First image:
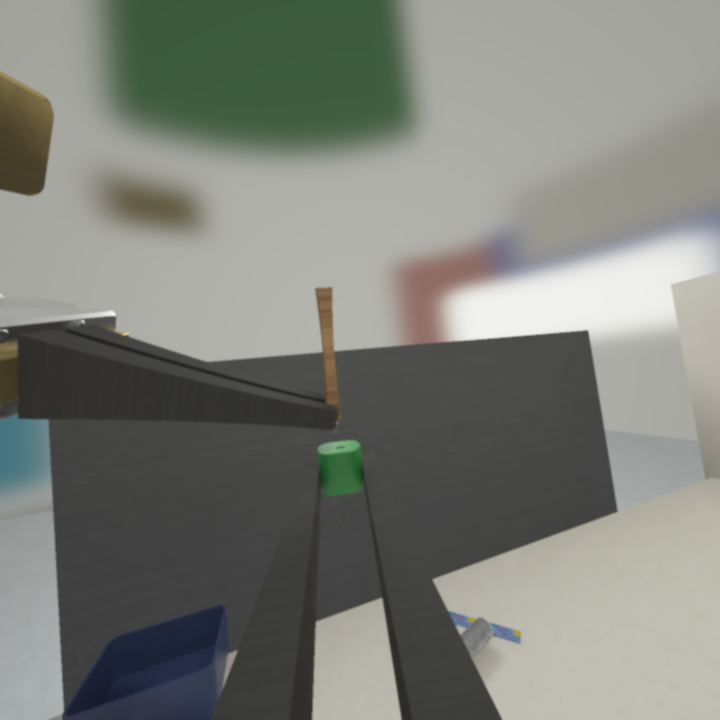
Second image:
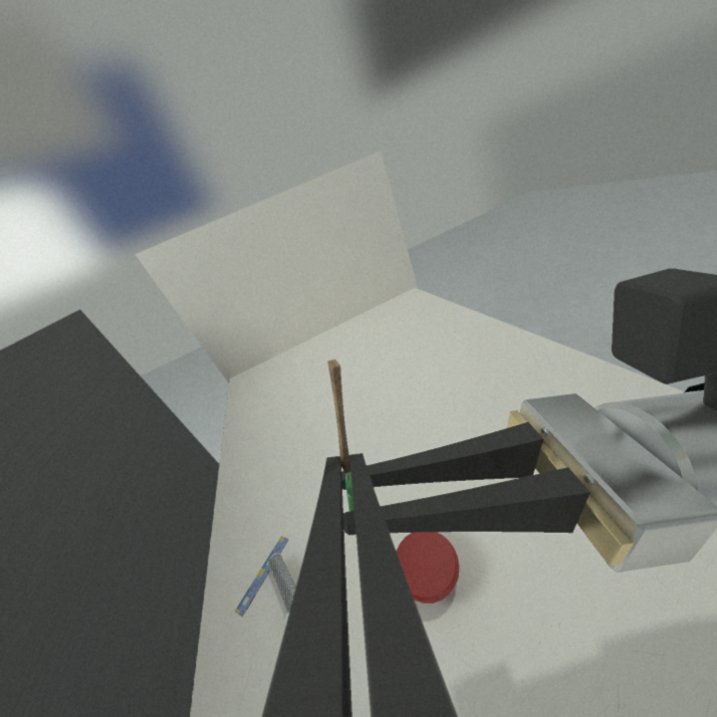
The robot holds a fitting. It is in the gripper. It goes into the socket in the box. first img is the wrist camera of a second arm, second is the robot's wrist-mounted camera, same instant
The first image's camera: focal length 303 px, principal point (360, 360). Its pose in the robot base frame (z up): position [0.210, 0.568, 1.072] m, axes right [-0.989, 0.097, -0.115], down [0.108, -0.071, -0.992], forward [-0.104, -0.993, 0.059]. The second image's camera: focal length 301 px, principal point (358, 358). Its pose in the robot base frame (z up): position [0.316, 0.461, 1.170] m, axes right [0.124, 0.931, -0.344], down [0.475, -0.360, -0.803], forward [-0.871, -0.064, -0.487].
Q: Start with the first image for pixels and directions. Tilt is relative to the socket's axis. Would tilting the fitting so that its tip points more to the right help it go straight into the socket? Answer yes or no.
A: yes
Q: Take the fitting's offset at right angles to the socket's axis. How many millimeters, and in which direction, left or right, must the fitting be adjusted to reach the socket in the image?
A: 1.9 mm, right
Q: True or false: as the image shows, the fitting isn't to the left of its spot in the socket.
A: False
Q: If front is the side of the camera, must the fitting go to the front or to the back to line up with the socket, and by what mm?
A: To the front, 5.0 mm.
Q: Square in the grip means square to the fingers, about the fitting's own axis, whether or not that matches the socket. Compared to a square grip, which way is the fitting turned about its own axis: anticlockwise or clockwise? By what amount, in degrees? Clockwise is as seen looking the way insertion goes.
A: Hard to tell from this view: probably between 4.0° clockwise and 29.0° anticlockwise. A closer look or another angle would help.
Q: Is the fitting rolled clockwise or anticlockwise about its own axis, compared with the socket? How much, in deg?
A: Unclear from this view: probably between 5.0° anticlockwise and 38.0° anticlockwise. A closer look or another angle would help.
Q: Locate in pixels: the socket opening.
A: (340, 447)
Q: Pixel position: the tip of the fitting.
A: (334, 433)
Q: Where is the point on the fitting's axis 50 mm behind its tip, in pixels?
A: (326, 327)
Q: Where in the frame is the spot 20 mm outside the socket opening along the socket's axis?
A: (336, 406)
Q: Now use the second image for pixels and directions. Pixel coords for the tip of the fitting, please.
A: (347, 478)
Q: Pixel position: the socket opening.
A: (357, 480)
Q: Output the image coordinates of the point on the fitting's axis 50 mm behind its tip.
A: (337, 397)
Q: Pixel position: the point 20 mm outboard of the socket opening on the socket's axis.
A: (354, 452)
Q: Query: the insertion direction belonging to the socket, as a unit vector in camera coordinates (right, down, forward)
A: [0.06, 0.87, 0.48]
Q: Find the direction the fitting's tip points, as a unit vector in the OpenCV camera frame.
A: [0.07, 0.89, 0.46]
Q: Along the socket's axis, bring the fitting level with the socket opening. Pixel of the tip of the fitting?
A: (348, 484)
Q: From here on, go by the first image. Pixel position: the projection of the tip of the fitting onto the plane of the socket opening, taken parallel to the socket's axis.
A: (335, 442)
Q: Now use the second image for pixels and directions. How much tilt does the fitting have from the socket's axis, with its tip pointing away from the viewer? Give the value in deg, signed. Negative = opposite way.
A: -1.6
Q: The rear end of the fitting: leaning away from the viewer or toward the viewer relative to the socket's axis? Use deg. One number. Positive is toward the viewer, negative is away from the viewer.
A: -1.6
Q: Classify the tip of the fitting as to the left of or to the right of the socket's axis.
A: Left
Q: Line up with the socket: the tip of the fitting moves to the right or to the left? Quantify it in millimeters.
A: Right, 5.0 mm
